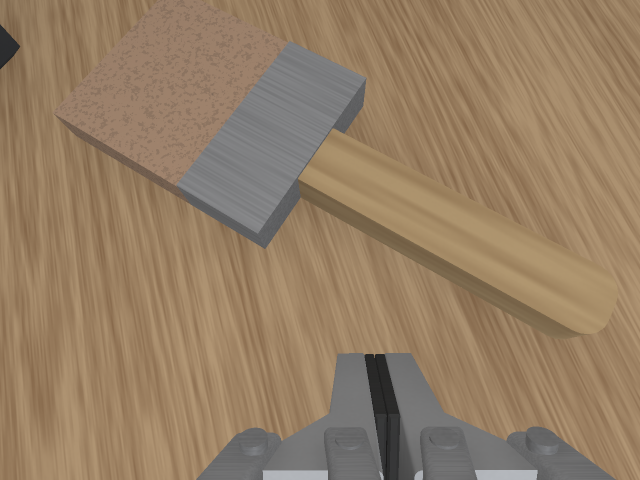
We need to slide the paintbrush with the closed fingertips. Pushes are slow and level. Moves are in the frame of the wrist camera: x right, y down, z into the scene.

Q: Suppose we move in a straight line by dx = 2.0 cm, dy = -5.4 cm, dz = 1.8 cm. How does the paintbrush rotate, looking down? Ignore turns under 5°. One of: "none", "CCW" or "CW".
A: CCW
